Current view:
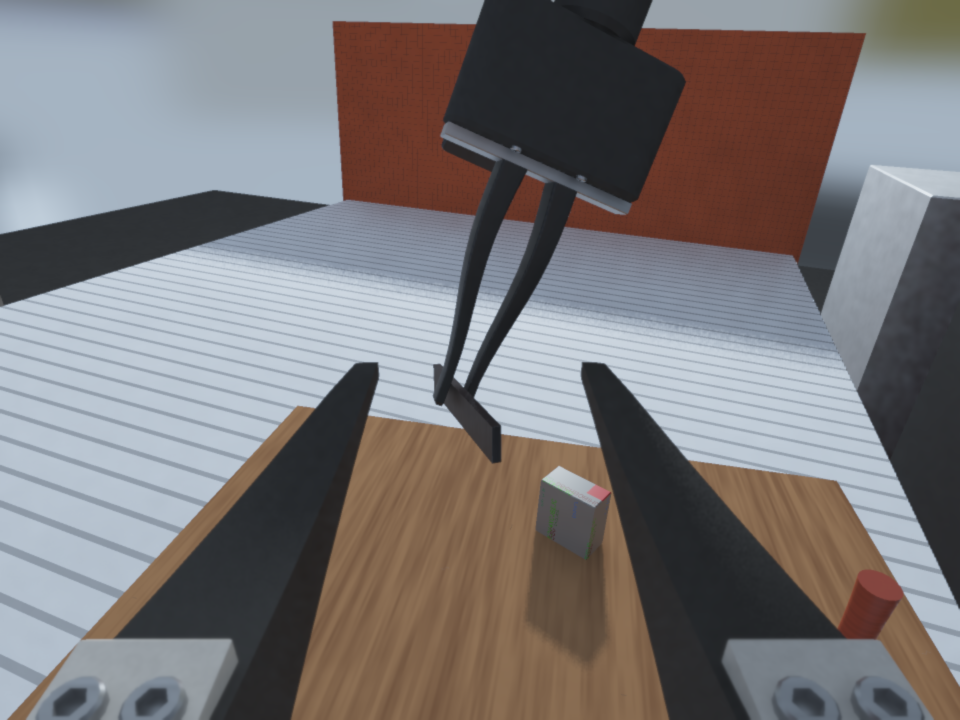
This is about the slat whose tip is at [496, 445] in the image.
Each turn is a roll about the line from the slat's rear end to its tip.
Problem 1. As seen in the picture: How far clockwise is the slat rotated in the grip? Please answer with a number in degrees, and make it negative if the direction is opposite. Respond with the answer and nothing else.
-23
